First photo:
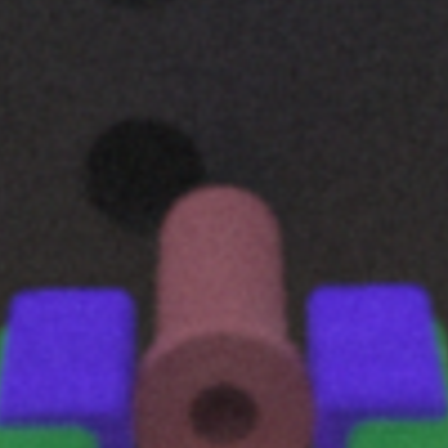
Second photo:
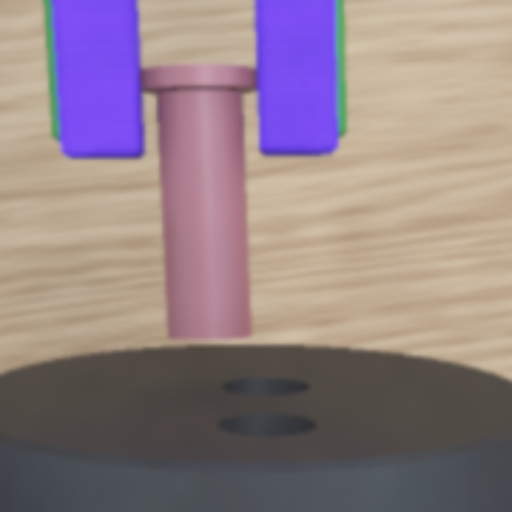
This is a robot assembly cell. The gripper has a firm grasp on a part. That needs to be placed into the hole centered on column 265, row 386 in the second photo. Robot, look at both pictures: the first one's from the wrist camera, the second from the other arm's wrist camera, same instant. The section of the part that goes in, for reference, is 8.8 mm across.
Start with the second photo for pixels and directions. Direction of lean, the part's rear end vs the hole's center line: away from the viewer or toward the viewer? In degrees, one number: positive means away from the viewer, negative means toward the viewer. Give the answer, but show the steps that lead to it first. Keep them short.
If it were straight, the part would be seen about 80° from end-on
It's seen about 86° from end-on
Its rear end leans 86 - 80 = 6° away from the viewer, so its tip points toward the viewer
Answer: 6
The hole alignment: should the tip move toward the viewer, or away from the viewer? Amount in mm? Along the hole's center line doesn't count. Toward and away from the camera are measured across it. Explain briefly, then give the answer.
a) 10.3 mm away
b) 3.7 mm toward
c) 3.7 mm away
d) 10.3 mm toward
The second photo: tip at x=209, y=337, hole at x=265, y=386
The first photo: tip at x=220, y=242, hole at x=144, y=177
Let g be the gap along the axis, d the offset away from the second photo's camera, and s the offset to the right in the second photo
s ≈ -5.7 mm
In the second photo it looks 5.1 mm out along the axis: 0.98 g + 0.2 d = 5.1
In the first photo it looks 3.6 mm out along the axis: 0.3 g + 0.93 d + 0.21 s = 3.6
Solving: g = 4.4 mm, d = 3.7 mm
Answer: b
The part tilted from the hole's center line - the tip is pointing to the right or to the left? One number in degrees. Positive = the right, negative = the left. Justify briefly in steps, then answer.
Tip at x=209, y=337
20 mm back along its center line: x=201, y=140
If it were straight, that would be at x=207, y=139
The difference has a component of 6.0 px to the left
At about 9.91 px/mm, that's 6.0 / 9.91 = 0.6 mm
Its rear end leans asin(0.6 / 20) = 2° that way, so its tip points to the right
Answer: 2
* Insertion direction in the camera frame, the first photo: [-0.06, -0.37, 0.93]
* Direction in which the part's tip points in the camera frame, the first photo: [-0.09, -0.46, 0.88]
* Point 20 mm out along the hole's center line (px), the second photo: x=264, y=188
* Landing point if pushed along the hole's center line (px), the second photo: x=210, y=379
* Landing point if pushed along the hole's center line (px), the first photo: x=222, y=223
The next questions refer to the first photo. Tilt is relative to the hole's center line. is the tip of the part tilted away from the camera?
no
